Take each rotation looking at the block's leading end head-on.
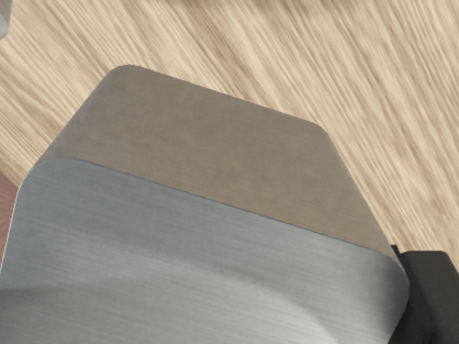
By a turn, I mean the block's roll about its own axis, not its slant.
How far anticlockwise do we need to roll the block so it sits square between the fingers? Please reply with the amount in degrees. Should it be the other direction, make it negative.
-18
